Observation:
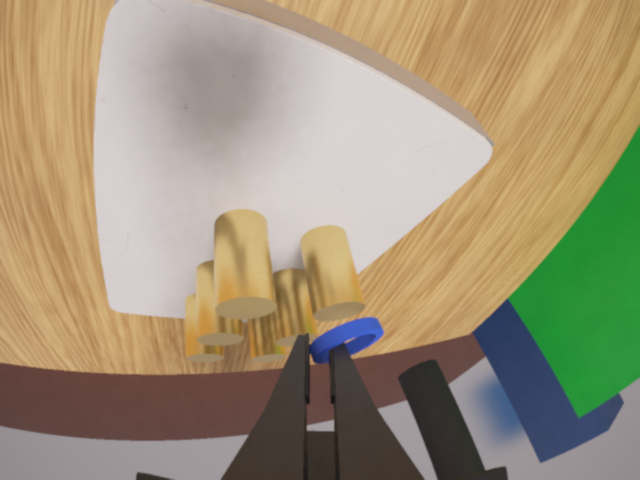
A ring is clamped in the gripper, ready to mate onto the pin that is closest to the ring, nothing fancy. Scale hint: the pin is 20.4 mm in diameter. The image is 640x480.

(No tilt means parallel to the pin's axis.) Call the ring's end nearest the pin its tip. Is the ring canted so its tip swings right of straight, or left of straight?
Left

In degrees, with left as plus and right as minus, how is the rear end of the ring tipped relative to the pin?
-11.0°

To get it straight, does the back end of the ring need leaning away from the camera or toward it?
Away from the camera
